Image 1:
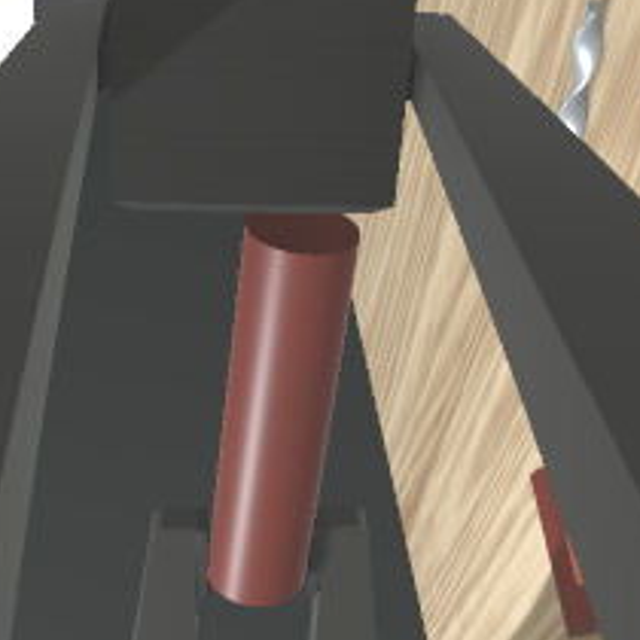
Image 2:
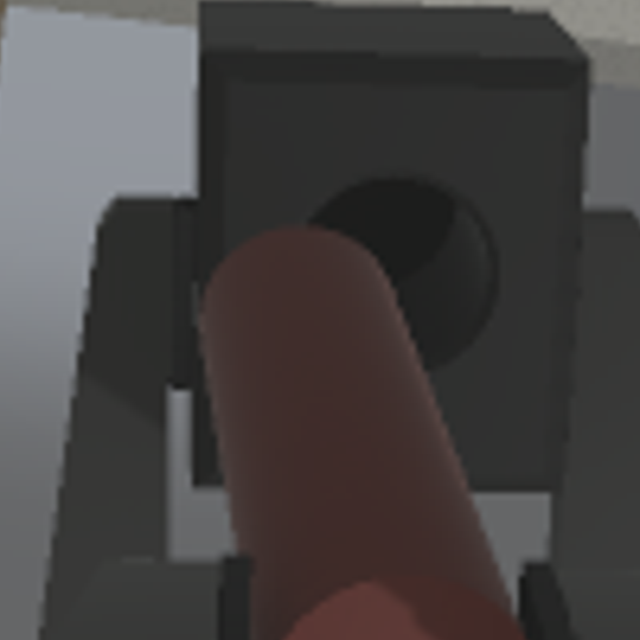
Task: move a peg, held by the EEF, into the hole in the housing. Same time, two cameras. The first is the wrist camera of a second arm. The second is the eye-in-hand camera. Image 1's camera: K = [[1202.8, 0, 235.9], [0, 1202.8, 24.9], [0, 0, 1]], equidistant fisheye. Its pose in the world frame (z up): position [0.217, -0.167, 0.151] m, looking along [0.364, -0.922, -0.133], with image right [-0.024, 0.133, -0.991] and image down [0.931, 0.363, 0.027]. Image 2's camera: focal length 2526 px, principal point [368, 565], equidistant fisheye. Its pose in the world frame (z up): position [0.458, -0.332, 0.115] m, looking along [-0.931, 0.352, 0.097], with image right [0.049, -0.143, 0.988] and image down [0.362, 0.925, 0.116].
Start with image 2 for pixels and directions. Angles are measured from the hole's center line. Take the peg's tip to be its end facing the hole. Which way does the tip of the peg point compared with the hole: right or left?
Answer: Left
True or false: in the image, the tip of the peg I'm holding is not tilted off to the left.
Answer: False
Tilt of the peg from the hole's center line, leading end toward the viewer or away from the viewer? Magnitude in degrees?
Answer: 4 degrees toward
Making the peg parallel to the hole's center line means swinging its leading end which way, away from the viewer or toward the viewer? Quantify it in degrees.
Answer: 4 degrees away
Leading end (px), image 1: [302, 227]
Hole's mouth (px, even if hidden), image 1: [244, 143]
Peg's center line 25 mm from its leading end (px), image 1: [279, 401]
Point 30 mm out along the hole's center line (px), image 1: [233, 356]
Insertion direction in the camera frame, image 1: [0.04, -0.93, -0.36]
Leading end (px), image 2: [298, 320]
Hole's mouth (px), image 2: [391, 276]
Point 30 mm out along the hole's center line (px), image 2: [429, 400]
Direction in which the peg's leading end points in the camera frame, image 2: [-0.12, -0.43, 0.90]
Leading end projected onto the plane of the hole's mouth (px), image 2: [291, 280]
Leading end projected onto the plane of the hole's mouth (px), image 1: [309, 147]
